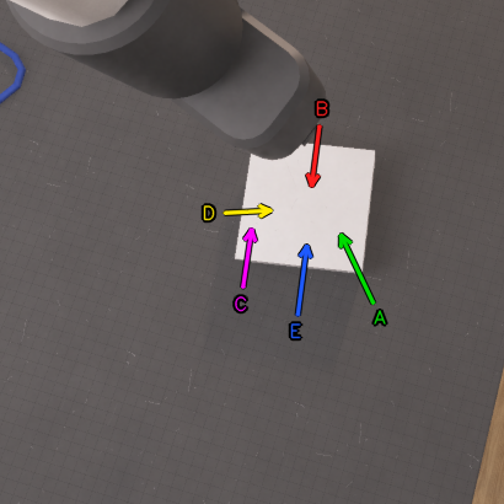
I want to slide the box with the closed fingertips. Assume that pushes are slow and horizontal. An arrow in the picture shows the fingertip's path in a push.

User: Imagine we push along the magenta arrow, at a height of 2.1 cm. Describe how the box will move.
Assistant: It slides, and turns clockwise by about 20° (seen from above).
